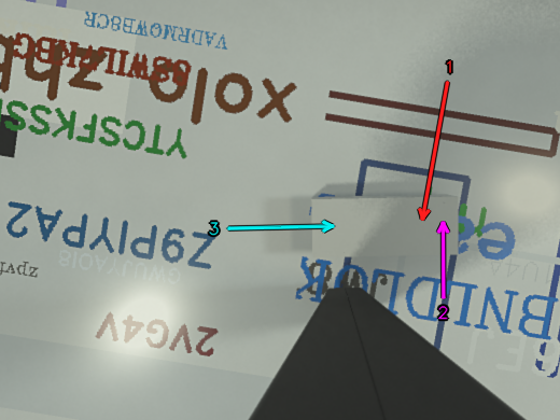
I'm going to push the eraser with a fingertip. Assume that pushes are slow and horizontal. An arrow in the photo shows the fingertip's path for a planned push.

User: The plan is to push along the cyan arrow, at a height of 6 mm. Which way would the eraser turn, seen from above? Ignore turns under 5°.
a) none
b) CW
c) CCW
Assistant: a

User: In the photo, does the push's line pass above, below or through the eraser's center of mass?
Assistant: Through it

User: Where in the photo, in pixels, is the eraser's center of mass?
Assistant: [382, 224]

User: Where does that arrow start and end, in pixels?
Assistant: From [228, 228] to [332, 226]
